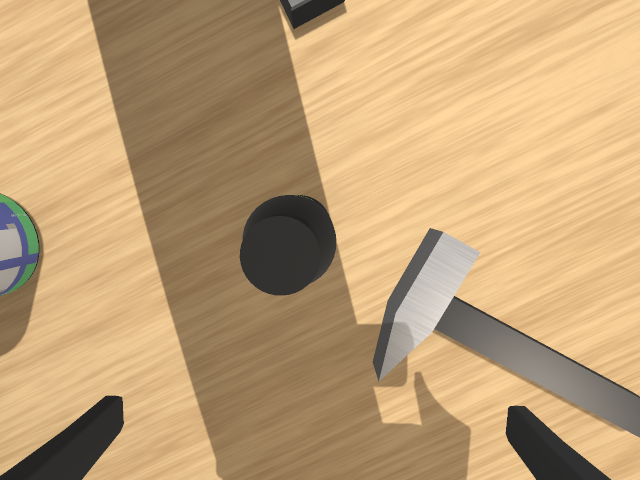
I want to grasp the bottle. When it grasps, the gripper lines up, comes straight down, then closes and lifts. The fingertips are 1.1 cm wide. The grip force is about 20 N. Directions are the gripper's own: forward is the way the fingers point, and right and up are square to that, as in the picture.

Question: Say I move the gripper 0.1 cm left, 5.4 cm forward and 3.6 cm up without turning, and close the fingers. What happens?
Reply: It's held firmly, and lifts cleanly.

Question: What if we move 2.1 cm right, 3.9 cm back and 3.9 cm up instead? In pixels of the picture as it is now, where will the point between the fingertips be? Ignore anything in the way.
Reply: (463, 341)

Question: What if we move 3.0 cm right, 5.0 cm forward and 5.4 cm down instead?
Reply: (383, 460)

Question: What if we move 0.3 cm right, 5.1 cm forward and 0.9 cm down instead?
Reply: (324, 357)

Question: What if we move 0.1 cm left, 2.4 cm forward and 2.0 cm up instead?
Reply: (315, 314)
